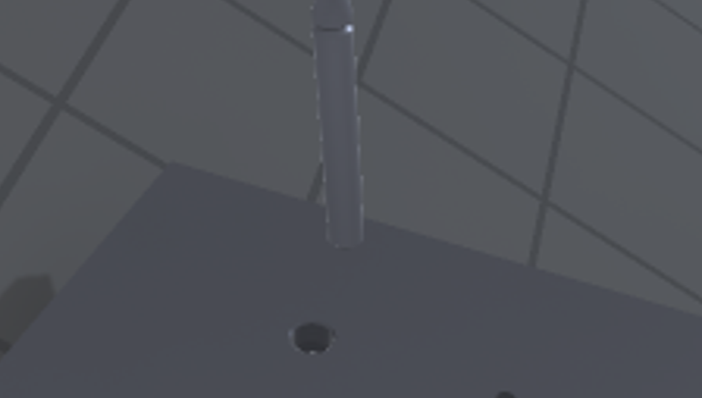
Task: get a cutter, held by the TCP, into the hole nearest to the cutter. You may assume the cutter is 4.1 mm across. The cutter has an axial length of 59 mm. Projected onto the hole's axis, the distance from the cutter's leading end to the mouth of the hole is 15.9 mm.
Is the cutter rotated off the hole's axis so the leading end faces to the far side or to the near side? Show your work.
If it were straight, the cutter would be seen about 49° from end-on
It's seen about 54° from end-on
Its tail end leans 54 - 49 = 5° to the far side, so its leading end points to the near side
So: Near side
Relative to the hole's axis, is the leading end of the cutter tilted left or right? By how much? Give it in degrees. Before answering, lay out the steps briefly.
Leading end at [346, 240]
20 mm back along its center line: [336, 82]
If it were straight, that would be at [355, 90]
The difference has a component of 20.1 px left
At about 9.85 px/mm, that's 20.1 / 9.85 = 2.0 mm
Its tail end leans asin(2.0 / 20) = 6° that way, so its leading end points right
So: 6° right
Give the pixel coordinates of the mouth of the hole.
[312, 336]
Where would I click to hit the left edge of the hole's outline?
[291, 334]
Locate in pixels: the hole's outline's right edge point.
[333, 337]
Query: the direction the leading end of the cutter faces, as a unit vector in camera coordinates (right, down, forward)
[0.10, 0.78, 0.62]
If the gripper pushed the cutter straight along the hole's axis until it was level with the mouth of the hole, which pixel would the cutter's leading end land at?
[339, 338]
